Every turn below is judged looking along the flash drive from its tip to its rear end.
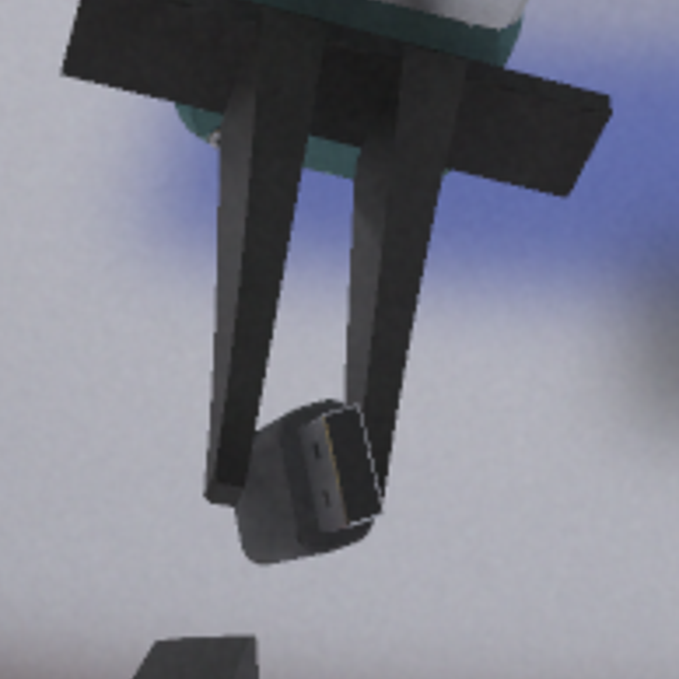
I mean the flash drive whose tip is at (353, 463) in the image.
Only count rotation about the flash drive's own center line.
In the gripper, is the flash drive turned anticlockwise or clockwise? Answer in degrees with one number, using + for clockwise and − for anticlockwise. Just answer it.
-26.1
